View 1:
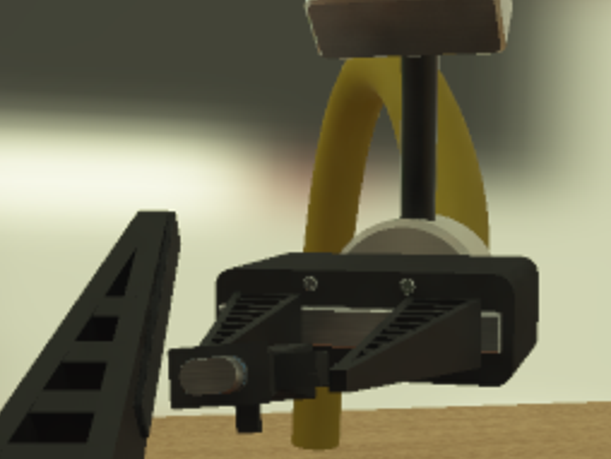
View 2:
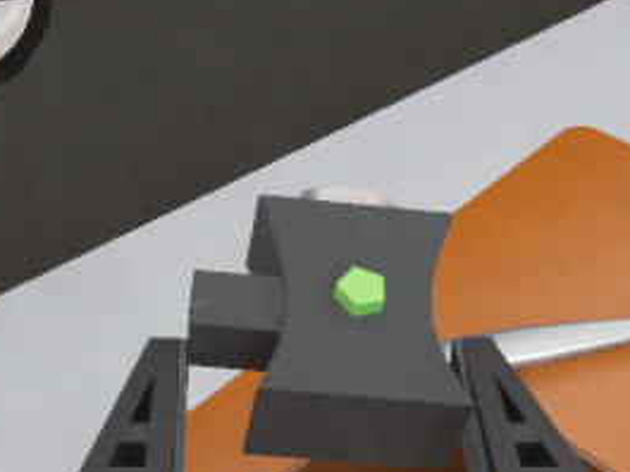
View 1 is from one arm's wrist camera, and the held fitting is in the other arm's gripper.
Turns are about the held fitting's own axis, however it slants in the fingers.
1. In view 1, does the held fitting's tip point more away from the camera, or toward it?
toward
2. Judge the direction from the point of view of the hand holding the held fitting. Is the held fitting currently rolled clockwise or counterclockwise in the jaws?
clockwise
